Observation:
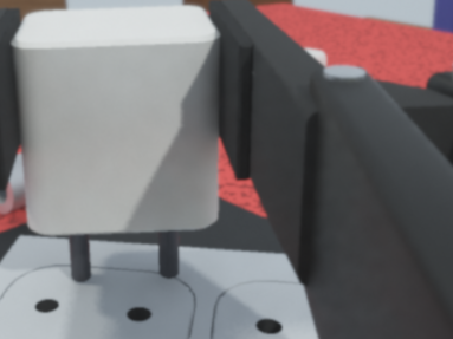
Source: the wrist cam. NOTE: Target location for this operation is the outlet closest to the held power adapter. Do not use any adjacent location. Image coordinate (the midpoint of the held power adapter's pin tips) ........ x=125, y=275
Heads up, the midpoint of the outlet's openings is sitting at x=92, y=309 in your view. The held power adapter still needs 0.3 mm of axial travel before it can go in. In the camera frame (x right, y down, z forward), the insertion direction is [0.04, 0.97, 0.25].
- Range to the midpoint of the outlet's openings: 14.1 cm
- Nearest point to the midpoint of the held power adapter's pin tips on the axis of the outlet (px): x=92, y=308
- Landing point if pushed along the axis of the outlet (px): x=125, y=277

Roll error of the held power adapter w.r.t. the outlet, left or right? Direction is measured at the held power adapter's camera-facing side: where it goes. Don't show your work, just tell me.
Right

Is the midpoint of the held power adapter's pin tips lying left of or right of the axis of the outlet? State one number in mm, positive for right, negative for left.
7

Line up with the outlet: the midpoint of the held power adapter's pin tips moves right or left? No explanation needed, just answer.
Left

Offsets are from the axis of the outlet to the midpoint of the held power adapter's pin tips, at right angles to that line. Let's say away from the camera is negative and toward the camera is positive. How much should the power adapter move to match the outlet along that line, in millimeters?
+11 mm

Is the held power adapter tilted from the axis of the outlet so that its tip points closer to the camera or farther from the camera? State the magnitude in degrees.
4° farther

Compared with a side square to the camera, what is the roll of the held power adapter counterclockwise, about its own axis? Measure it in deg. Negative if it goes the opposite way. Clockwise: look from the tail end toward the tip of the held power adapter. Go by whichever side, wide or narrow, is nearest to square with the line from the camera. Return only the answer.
0
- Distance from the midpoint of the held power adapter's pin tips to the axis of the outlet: 14 mm
